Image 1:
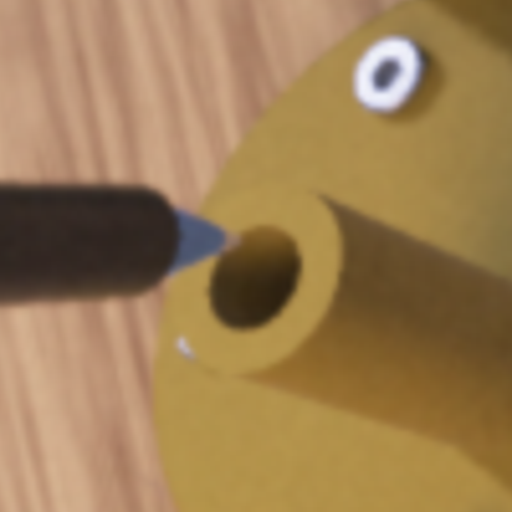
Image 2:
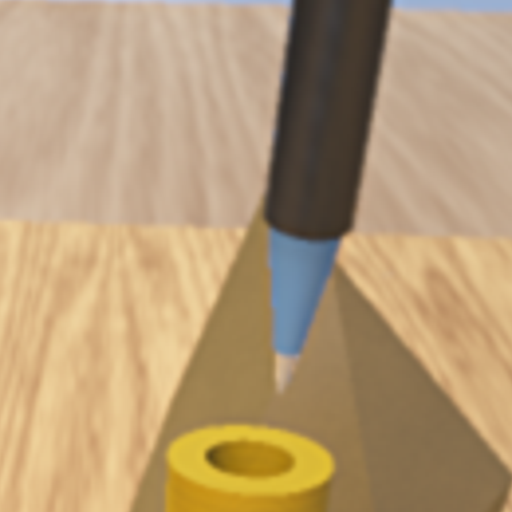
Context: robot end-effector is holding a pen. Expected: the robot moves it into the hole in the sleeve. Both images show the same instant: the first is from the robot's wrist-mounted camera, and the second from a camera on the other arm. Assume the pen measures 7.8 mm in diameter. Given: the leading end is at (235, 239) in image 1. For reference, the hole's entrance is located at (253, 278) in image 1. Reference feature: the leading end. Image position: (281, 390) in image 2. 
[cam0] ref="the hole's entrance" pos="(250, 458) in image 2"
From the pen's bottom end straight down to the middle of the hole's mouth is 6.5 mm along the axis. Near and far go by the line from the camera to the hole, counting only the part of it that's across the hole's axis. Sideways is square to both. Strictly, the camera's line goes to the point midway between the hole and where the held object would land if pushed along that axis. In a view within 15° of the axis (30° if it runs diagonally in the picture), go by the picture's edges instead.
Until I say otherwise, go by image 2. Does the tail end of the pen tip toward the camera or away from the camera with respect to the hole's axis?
toward

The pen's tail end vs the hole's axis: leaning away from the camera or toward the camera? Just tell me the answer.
toward

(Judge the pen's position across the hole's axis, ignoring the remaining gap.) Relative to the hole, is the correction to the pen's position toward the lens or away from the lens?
Toward the lens

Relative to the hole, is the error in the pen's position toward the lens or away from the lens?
Away from the lens

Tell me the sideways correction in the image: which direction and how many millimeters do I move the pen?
Left, 2 mm

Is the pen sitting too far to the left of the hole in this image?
No

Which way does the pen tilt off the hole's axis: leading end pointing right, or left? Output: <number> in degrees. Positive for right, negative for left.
-4
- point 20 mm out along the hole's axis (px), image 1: (111, 224)
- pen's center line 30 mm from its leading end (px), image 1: (47, 243)
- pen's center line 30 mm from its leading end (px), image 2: (328, 88)
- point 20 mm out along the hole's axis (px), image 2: (263, 246)
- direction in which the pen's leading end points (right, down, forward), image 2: [-0.06, 0.85, 0.52]
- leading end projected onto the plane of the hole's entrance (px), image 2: (277, 457)
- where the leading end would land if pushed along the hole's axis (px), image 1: (279, 257)

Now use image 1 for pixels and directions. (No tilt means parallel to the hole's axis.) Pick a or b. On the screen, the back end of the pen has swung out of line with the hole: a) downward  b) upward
a

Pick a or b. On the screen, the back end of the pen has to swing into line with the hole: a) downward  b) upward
b

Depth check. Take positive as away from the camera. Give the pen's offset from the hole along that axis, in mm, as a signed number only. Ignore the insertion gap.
-1

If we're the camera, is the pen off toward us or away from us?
toward us
